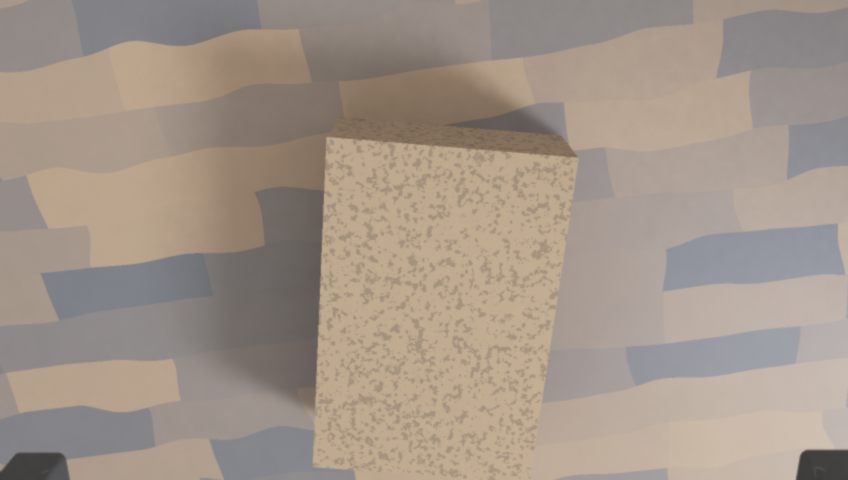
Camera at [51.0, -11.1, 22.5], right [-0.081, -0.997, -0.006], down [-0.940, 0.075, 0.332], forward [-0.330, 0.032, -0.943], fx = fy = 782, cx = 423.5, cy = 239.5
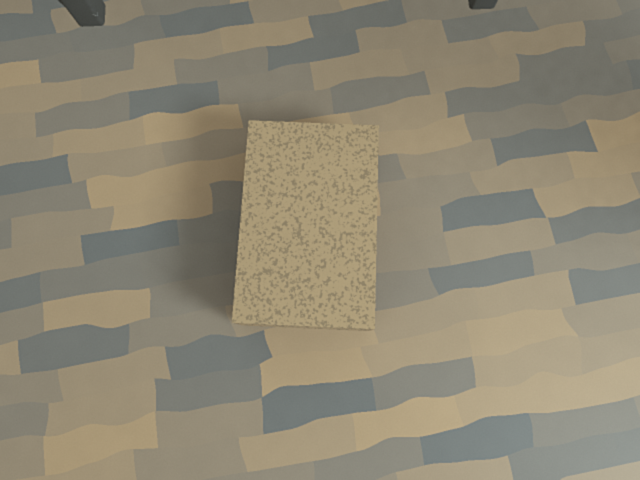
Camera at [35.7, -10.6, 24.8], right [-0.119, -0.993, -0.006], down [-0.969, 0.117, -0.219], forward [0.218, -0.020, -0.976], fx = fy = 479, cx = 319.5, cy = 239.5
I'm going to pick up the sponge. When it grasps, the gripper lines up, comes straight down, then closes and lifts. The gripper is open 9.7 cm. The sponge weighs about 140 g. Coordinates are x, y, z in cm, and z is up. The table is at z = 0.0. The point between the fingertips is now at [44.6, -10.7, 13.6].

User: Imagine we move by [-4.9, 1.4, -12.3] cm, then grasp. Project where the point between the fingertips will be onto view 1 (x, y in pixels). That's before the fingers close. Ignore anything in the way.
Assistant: [395, 362]

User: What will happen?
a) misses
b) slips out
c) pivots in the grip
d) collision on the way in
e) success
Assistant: e

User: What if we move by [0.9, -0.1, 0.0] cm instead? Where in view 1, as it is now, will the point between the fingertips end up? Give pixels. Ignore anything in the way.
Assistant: [430, 413]

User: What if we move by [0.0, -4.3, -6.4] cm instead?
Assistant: [633, 270]
